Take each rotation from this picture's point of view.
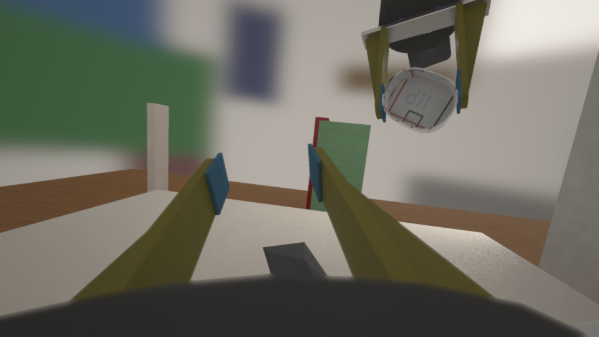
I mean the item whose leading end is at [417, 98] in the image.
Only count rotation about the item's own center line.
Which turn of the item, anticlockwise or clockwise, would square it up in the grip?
anticlockwise

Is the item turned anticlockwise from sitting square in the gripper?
no

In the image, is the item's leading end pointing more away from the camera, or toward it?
toward
